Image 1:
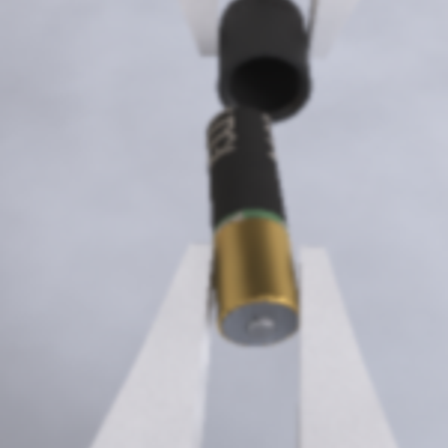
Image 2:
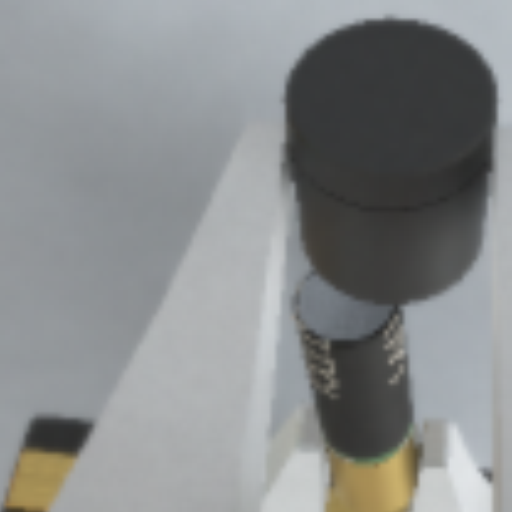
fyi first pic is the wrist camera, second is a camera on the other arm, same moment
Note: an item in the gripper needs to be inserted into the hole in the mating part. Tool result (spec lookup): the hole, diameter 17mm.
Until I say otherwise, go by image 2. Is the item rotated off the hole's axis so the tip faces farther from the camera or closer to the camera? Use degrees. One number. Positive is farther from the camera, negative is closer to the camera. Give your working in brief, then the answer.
Tip at (346, 298)
50 mm back along its center line: (376, 475)
If it were straight, that would be at (357, 454)
The difference has a component of 22.7 px closer to the camera
At about 5.86 px/mm, that's 22.7 / 5.86 = 3.9 mm
Its back end leans asin(3.9 / 50) = 4° that way, so its tip points farther from the camera
=> 4

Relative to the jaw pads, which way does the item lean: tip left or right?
left

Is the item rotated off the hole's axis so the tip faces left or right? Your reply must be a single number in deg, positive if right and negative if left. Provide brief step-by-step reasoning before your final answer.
Tip at (346, 298)
50 mm back along its center line: (376, 475)
If it were straight, that would be at (357, 454)
The difference has a component of 18.2 px right
At about 6.06 px/mm, that's 18.2 / 6.06 = 3.0 mm
Its back end leans asin(3.0 / 50) = 3° that way, so its tip points left
=> -3
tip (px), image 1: (238, 131)
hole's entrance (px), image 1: (264, 89)
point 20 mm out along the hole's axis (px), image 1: (267, 151)
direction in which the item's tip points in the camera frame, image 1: [-0.08, -0.73, 0.68]
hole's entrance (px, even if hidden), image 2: (392, 225)
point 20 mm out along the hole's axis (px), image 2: (393, 309)
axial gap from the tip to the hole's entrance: 15.5 mm
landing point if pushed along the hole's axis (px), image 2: (341, 232)
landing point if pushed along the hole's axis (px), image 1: (238, 85)

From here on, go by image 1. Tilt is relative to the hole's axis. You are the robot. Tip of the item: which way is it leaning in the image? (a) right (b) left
b
